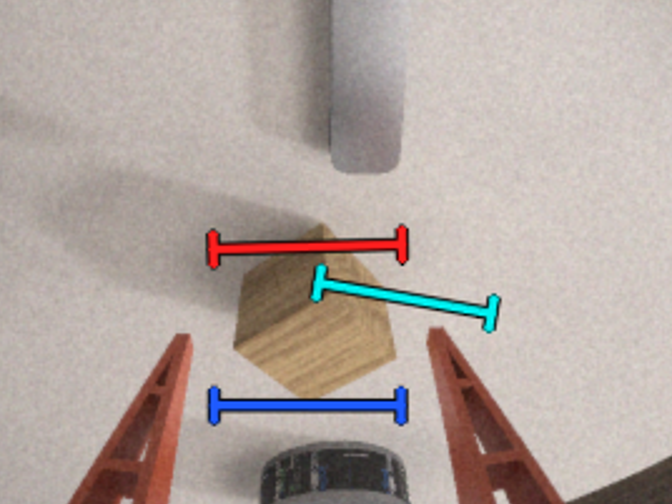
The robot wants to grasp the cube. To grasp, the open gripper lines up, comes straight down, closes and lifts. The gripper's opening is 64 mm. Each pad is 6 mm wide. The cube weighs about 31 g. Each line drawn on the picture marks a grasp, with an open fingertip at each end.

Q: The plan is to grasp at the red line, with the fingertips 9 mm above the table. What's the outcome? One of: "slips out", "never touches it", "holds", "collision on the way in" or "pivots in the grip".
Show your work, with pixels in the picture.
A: Open fingertips: (213, 249) and (402, 244)
Way in: clear.
The fingers overlap it by 29 mm from their tips.
They meet a corner or a slope.
That's too steep for friction to hold.
Answer: slips out
